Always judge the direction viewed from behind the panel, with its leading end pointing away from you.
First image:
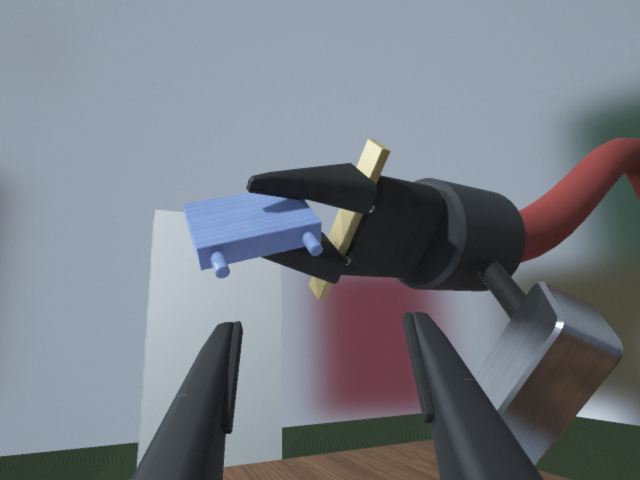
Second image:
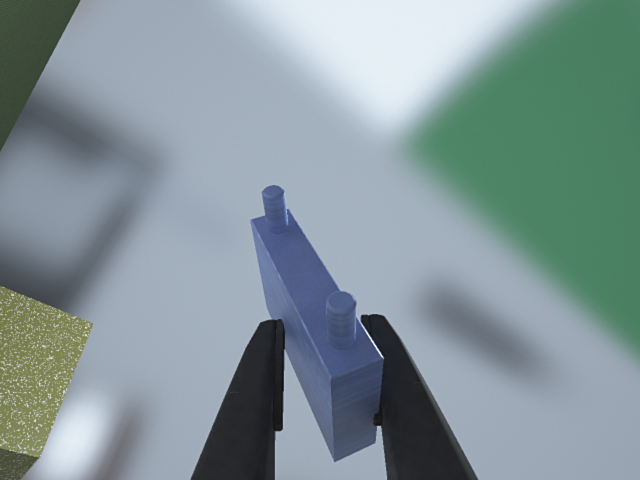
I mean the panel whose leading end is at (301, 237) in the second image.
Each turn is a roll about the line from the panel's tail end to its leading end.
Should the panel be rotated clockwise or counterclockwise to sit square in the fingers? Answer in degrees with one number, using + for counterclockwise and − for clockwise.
21.1

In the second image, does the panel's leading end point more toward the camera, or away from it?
toward

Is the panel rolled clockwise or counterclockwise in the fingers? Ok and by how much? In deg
21.1° clockwise
